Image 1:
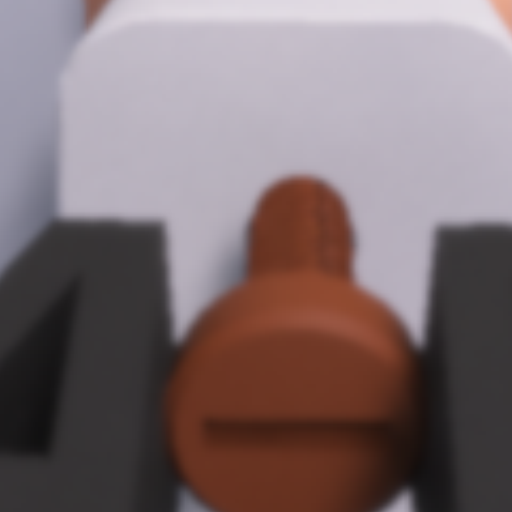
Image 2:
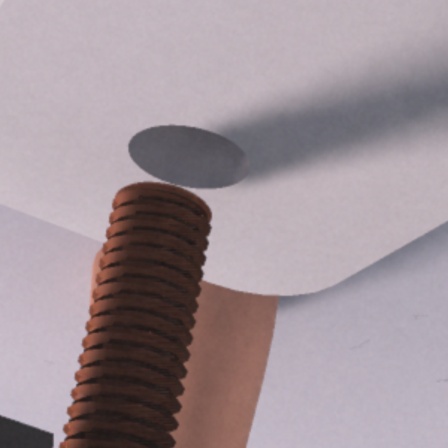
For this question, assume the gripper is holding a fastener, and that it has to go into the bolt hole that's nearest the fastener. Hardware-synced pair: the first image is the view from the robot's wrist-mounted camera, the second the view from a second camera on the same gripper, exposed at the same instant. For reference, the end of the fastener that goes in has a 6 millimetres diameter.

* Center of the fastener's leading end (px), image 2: (163, 205)
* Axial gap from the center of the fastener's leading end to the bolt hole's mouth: 2 mm
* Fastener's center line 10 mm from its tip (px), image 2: (132, 368)
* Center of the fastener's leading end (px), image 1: (300, 218)
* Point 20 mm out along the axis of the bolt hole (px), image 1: (296, 386)
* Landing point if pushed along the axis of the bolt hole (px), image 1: (300, 207)
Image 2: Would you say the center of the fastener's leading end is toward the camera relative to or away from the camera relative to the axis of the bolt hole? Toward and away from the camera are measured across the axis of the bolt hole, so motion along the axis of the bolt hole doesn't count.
Away
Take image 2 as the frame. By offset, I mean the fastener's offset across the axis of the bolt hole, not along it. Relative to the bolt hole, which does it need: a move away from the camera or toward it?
toward
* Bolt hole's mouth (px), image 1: (299, 245)
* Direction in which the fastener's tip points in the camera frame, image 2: [0.22, -0.80, 0.55]
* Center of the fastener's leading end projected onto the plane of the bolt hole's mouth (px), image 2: (169, 174)
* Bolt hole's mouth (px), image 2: (188, 158)
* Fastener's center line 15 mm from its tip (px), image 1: (299, 317)
